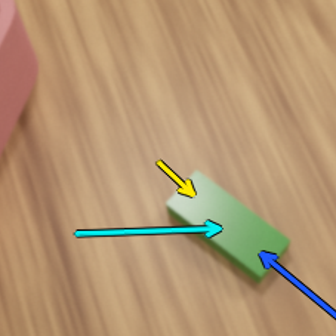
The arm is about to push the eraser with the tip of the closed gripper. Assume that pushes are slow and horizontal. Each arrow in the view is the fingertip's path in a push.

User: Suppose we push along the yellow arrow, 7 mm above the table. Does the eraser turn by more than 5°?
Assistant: No
